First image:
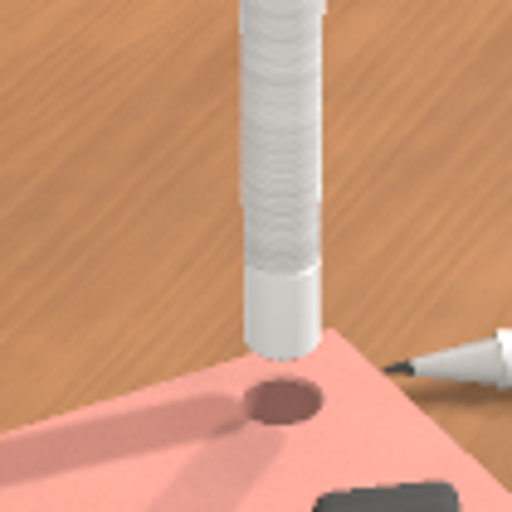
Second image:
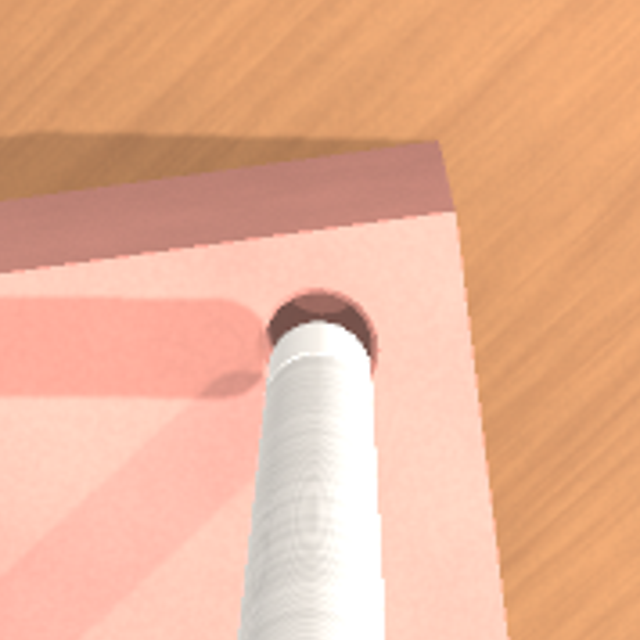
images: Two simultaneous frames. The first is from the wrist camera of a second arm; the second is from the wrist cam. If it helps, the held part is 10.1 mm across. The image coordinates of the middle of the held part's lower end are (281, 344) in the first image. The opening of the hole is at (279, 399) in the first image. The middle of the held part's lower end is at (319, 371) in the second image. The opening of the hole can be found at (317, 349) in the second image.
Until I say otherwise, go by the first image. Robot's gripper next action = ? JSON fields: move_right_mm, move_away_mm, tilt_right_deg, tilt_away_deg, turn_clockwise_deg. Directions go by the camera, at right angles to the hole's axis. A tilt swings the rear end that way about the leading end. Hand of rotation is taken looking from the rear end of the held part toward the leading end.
{"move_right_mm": -0.3, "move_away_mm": 0.0, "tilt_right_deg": 0, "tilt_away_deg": 0, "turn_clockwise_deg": 0}
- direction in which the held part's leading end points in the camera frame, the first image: [-0.03, 0.76, 0.65]
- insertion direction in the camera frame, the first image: [-0.03, 0.75, 0.66]
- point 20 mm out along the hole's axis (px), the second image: (314, 398)
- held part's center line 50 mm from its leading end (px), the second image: (314, 521)
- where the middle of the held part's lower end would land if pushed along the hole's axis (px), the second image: (320, 349)
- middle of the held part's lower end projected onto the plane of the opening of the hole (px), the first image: (282, 399)
